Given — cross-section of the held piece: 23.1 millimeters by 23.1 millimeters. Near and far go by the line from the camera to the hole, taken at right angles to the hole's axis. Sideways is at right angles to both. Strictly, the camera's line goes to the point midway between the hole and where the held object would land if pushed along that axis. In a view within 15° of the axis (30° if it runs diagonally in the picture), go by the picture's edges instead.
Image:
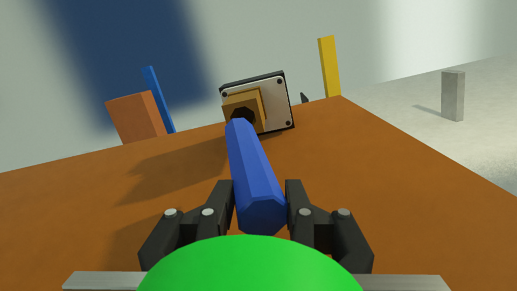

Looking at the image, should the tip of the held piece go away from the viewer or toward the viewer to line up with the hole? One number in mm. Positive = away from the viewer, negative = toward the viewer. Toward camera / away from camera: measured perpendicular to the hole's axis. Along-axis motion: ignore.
1

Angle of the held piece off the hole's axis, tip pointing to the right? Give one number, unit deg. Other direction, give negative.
-12

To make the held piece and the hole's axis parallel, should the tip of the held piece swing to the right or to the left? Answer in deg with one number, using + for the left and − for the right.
-12
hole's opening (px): (243, 119)
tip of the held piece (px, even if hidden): (238, 130)
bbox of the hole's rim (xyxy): [230, 106, 255, 131]
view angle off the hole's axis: 16°

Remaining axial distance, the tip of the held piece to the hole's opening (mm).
Hard to tell from this far: roughly 27 to 54 mm. A closer look would settle it.
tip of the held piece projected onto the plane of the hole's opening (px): (243, 118)
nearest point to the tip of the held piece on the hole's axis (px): (238, 131)
